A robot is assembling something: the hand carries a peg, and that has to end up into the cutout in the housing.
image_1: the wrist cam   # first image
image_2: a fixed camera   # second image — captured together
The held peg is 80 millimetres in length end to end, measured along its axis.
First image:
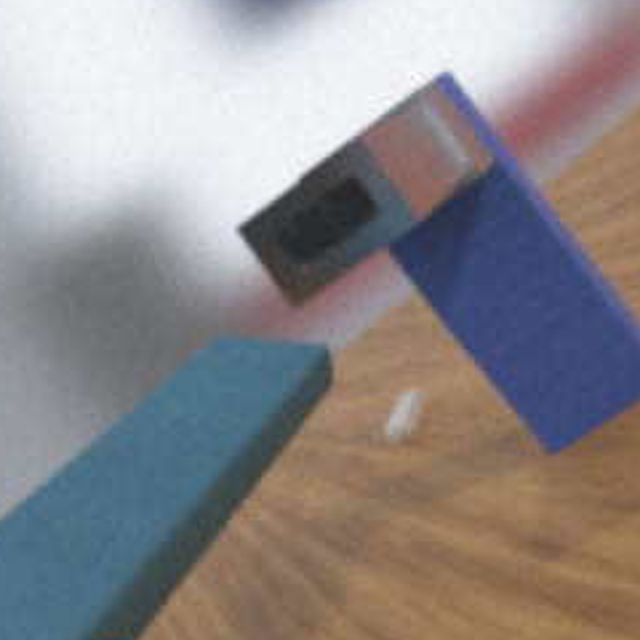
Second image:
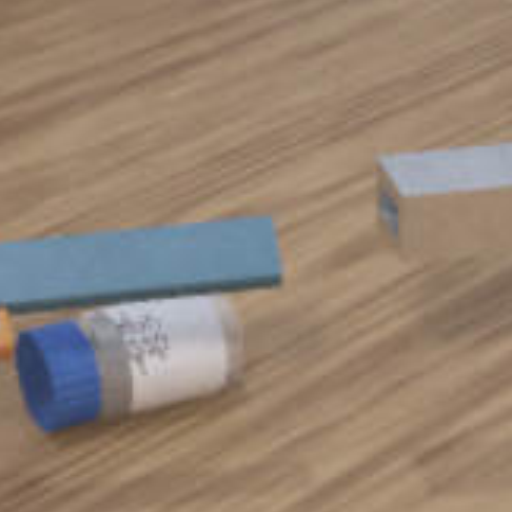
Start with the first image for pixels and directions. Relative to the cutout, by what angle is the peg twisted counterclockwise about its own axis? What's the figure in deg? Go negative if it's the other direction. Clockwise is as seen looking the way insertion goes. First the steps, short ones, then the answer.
Across its tip, its midline runs from (216, 356) to (332, 367)
Matched to the cutout, that would run from (231, 390) to (318, 331)
So it's rolled about 36° clockwise
Answer: -36
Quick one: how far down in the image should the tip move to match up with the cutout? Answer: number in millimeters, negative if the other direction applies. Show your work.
Tip at (273, 362), cutout at (325, 225)
Gap along the axis ≈ 23.5 mm
Pushed straight in, it lands at (329, 304)
Its miss has a component of 79.2 px down in the image
Scale that way ≈ 6.81 px/mm
Offset = 79.2 / 6.81 = 11.6 mm
Answer: -11.6
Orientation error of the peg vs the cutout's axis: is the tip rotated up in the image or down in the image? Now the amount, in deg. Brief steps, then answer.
Tip at (273, 362)
50 mm back along its center line: (71, 571)
If it were straight, that would be at (71, 571)
The difference has a component of 0.7 px up in the image
At about 10.68 px/mm, that's 0.7 / 10.68 = 0.1 mm
Its rear end leans asin(0.1 / 50) = 0° that way
Answer: 0°
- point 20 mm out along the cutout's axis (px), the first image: (276, 263)
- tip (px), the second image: (276, 251)
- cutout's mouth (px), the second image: (389, 209)
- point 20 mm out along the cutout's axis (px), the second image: (297, 219)
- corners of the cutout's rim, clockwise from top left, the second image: (380, 180), (398, 207), (398, 239), (380, 211)
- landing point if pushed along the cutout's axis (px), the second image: (381, 240)
